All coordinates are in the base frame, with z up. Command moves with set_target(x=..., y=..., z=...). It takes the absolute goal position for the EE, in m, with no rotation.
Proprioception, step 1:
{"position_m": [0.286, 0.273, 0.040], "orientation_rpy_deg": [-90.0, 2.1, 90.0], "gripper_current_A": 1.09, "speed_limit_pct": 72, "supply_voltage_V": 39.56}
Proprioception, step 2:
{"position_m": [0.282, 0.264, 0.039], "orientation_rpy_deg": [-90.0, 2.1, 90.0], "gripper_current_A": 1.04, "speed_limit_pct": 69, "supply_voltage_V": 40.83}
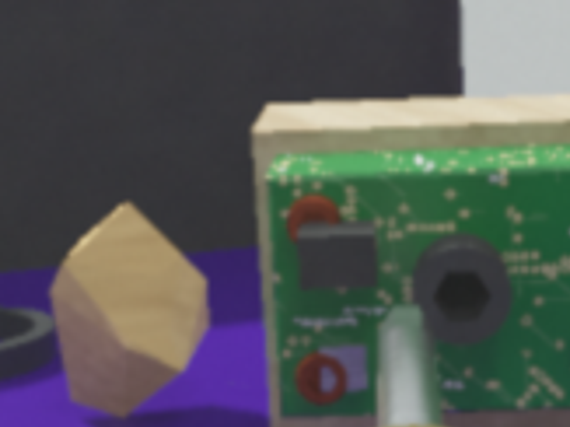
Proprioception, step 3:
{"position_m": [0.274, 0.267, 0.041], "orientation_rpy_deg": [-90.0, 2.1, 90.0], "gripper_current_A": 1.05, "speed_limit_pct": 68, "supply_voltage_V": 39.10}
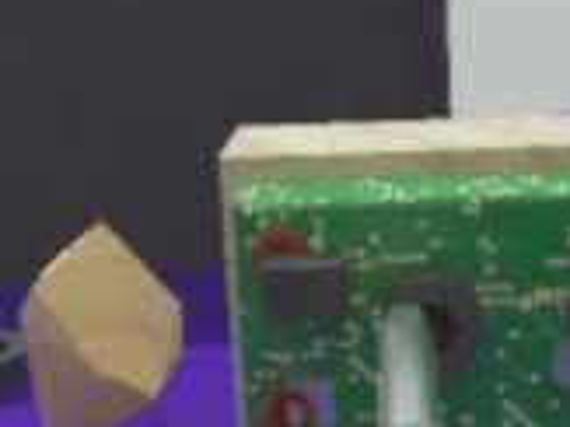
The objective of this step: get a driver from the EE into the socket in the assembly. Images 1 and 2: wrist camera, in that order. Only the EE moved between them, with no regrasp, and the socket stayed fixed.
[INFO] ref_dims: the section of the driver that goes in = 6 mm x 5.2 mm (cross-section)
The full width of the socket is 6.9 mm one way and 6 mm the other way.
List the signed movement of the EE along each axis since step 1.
[-0.012, -0.006, 0.001]
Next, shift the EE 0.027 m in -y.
set_target(x=0.274, y=0.240, z=0.041)
